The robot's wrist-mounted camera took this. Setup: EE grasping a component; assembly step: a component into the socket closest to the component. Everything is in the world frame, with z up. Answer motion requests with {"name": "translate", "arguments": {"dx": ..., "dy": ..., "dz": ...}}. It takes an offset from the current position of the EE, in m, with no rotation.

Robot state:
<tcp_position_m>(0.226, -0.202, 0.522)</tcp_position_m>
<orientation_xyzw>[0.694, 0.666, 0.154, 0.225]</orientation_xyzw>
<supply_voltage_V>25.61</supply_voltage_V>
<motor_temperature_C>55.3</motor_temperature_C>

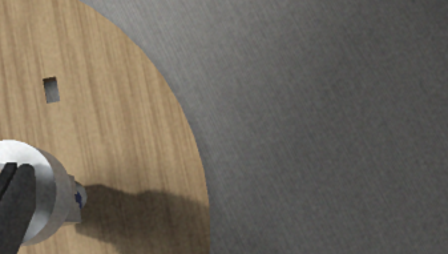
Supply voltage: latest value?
25.61 V
